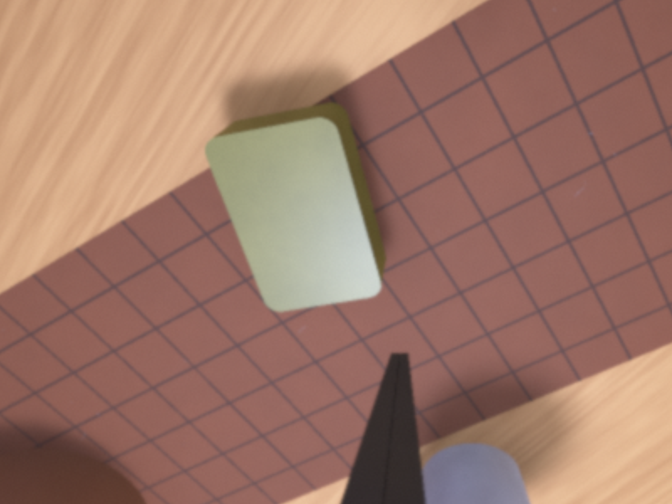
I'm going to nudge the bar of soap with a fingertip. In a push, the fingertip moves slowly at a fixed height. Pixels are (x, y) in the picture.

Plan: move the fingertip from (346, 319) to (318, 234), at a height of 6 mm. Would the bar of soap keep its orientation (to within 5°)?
Yes
